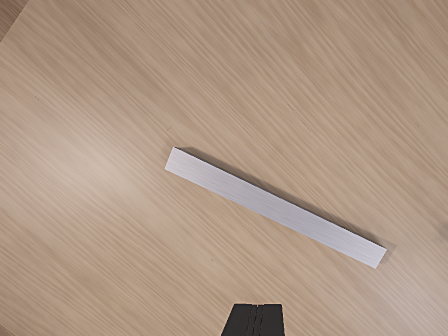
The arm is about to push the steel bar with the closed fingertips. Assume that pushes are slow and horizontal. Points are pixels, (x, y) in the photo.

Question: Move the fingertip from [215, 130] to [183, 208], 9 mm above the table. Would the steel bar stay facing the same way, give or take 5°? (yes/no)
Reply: no
